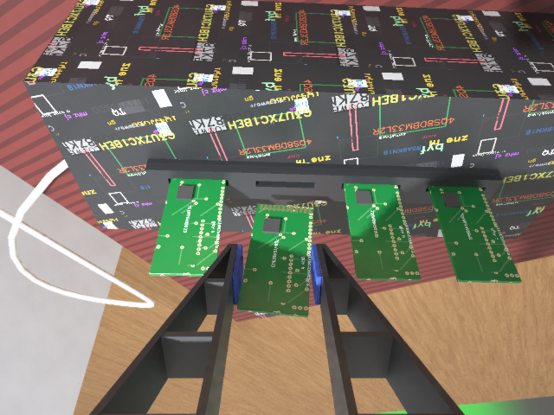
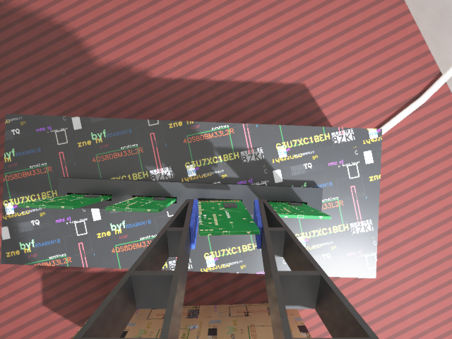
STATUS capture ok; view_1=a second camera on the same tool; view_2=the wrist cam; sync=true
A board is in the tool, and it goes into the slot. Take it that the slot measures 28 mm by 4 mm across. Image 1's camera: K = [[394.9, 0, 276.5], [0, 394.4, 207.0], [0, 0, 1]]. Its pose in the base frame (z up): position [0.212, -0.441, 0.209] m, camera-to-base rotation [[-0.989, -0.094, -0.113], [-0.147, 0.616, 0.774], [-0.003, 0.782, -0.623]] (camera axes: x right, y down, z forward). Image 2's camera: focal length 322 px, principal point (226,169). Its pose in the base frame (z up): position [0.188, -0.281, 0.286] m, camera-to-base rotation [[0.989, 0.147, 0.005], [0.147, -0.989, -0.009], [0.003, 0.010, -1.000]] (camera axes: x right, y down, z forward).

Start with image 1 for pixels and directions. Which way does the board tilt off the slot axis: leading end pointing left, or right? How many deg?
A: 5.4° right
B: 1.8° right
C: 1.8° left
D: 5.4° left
A
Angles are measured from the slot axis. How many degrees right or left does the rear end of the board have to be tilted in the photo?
5.4° right.
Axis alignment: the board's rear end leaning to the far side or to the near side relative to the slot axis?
near side
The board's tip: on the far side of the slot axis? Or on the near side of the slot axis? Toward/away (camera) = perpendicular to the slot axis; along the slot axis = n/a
far side
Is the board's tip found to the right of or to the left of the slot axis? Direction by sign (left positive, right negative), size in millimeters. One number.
0.0
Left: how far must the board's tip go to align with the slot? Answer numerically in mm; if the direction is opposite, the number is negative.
0.0
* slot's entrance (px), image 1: (285,184)
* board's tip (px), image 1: (285,206)
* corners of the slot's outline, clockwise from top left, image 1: (255,180), (315,182), (314,188), (255,186)
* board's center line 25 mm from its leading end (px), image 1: (280,248)
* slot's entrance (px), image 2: (219,201)
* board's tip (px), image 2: (219,201)
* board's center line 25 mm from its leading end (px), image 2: (223,213)
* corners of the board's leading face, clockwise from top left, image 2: (197,200), (240,200), (240,202), (197,203)
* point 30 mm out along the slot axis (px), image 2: (218,208)
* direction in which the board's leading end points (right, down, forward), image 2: [-0.10, -0.14, 0.98]
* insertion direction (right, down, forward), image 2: [0.00, -0.01, 1.00]
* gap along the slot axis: 12.3 mm
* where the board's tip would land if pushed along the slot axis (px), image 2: (219,199)
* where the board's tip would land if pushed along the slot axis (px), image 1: (285,186)
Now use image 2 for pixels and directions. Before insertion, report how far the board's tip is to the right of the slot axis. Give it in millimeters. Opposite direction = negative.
0.0
